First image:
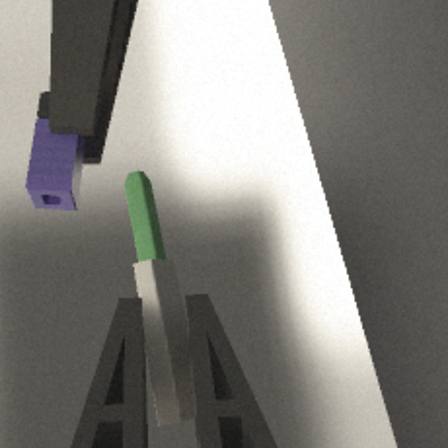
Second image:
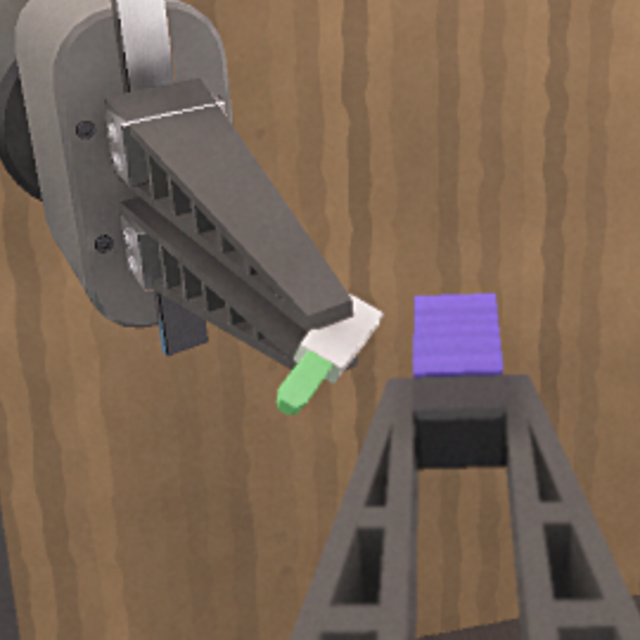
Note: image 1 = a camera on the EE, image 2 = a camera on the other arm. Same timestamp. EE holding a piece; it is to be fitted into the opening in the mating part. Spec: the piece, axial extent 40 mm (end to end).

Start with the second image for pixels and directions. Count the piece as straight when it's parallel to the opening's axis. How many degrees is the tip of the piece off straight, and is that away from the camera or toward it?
12°, toward the camera

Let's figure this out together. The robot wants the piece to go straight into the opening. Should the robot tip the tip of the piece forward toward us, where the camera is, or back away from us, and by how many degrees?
Back away from us, 12 degrees.

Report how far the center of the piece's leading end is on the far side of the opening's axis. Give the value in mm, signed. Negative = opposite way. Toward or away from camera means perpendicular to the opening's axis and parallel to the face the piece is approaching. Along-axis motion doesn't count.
24.2

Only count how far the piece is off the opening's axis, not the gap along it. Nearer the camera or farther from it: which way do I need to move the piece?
Nearer the camera.

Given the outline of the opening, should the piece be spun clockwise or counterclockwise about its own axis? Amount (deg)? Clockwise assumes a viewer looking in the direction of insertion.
Clockwise, 27°

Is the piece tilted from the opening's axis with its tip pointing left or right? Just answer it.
Left

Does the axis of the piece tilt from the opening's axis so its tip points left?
Yes
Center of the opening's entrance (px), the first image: [51, 200]
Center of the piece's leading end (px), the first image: [136, 172]
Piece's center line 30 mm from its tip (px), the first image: [171, 351]
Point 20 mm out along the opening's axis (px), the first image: [39, 294]
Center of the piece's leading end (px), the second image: [285, 407]
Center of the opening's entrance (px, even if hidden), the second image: [456, 320]
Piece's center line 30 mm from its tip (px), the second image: [342, 330]
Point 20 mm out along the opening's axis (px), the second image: [453, 245]
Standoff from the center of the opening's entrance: 5.2 mm
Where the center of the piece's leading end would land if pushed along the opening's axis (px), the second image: [280, 431]
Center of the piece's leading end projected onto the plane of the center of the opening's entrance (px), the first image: [138, 146]

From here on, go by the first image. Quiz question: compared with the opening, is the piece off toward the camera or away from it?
Toward it

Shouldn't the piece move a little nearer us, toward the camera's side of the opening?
No
